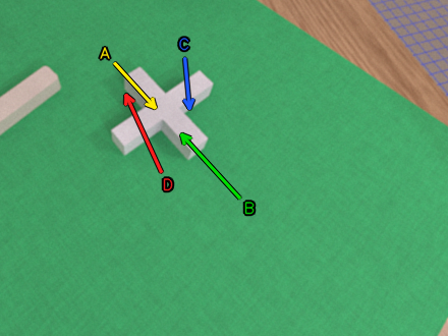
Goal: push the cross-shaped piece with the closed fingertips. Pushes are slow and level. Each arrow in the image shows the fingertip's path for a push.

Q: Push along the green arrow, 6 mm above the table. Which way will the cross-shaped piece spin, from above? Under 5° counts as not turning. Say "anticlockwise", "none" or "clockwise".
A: none
